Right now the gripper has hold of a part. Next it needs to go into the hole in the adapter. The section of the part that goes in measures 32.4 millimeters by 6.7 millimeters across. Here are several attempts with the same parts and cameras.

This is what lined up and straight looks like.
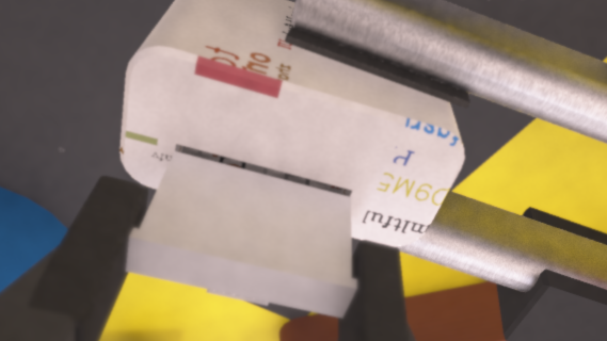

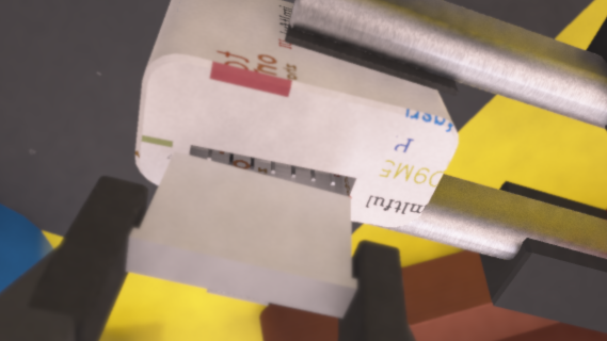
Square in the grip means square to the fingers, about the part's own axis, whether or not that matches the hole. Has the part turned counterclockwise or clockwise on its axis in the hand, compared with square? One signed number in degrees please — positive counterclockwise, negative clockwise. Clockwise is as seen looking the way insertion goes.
0
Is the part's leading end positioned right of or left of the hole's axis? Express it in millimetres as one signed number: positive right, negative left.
-2.1
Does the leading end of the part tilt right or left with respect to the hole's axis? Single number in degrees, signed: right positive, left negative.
6
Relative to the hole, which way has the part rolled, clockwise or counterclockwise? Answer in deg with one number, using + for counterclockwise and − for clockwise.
0
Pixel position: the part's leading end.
(261, 188)
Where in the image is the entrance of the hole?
(273, 176)
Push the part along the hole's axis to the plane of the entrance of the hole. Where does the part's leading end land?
(262, 164)
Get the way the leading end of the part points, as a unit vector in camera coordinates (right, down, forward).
[0.00, -0.63, 0.77]

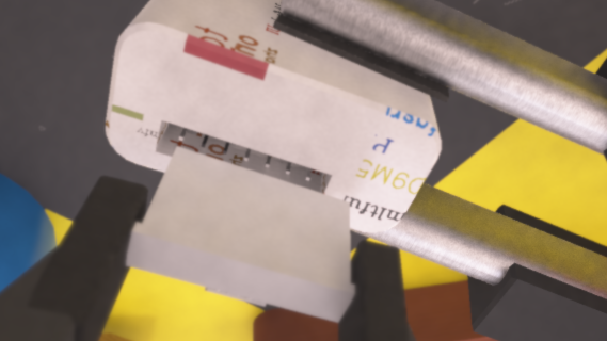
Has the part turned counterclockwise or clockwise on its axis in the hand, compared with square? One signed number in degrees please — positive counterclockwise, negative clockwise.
-4
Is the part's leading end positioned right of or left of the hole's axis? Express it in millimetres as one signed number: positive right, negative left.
4.0
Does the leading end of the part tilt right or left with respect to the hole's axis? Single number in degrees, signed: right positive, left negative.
0
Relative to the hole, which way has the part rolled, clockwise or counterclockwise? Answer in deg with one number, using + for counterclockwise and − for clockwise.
-1
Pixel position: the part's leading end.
(261, 188)
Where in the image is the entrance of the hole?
(245, 163)
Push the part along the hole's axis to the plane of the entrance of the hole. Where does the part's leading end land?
(265, 169)
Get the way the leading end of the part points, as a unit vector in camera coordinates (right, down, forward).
[0.00, -0.63, 0.77]

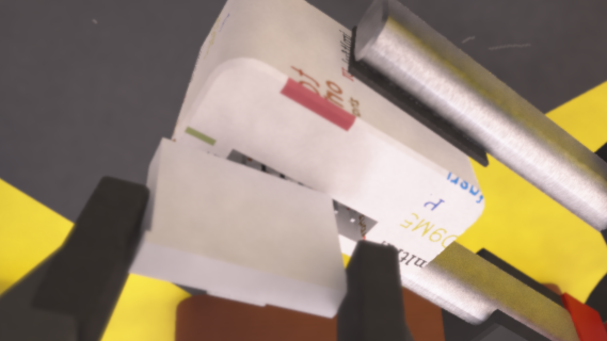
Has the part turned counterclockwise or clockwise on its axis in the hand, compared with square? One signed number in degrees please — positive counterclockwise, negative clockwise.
-14
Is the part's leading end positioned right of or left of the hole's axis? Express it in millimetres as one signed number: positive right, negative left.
-10.4
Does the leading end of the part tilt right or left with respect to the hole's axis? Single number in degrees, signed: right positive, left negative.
-6
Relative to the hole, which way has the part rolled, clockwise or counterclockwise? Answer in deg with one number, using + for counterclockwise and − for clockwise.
4
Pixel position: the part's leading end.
(245, 180)
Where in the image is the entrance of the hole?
(300, 199)
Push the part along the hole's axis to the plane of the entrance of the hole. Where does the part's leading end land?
(246, 171)
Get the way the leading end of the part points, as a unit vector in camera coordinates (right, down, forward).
[-0.15, -0.72, 0.68]

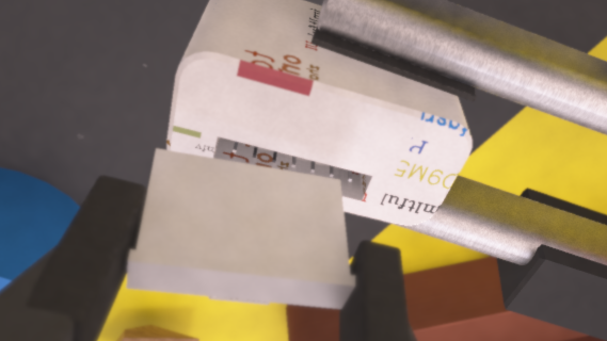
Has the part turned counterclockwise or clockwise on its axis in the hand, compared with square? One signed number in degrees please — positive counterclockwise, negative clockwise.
-1
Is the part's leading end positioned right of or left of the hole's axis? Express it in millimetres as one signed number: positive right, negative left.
-8.2
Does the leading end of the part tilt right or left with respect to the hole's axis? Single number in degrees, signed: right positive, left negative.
-6
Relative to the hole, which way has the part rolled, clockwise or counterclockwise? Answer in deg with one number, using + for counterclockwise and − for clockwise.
0
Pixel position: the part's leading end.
(249, 176)
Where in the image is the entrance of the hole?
(293, 170)
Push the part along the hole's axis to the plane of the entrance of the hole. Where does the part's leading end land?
(257, 134)
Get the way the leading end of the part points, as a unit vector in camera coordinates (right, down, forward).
[-0.08, -0.77, 0.63]

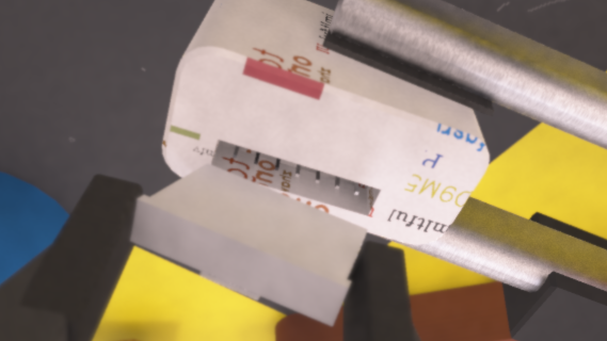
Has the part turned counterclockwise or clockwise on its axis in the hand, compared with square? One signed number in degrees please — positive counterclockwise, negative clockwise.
-2
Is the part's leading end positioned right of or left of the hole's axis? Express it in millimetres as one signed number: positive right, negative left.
-1.9
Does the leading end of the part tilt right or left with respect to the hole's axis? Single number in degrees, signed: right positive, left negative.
14
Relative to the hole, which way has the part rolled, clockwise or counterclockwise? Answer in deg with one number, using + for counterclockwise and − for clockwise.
3
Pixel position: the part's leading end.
(282, 211)
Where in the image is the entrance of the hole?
(296, 179)
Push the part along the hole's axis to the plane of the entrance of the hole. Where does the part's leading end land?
(285, 188)
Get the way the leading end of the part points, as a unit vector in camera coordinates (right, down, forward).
[0.19, -0.34, 0.92]

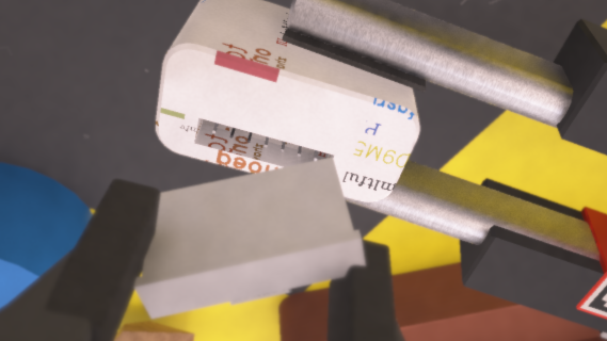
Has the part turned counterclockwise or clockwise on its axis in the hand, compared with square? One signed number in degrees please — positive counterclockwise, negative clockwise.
26
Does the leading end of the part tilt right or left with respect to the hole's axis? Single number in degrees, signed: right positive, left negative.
-9
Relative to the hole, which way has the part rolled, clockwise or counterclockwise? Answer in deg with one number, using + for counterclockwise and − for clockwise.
26
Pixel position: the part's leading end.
(249, 189)
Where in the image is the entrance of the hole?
(264, 149)
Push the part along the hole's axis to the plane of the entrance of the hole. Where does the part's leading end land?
(268, 107)
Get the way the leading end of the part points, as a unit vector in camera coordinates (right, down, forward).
[-0.17, -0.62, 0.76]

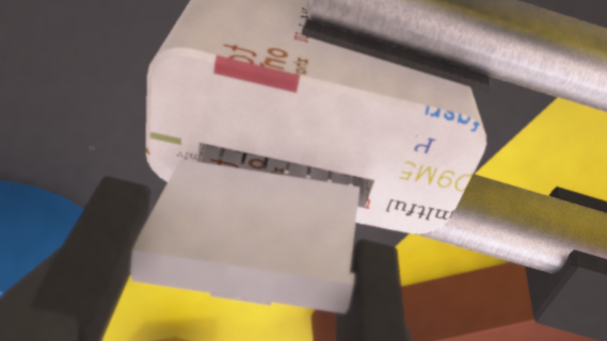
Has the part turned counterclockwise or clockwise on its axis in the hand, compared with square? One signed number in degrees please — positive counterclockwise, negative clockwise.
11
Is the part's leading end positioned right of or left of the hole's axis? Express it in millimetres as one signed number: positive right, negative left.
-2.5
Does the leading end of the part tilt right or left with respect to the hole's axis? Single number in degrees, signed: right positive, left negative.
4
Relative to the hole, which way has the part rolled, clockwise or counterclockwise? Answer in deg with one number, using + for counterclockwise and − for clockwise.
7
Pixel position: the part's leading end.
(270, 186)
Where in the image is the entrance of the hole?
(285, 176)
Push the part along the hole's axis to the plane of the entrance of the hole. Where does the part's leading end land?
(272, 175)
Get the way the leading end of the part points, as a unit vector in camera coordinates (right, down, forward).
[0.09, -0.66, 0.74]
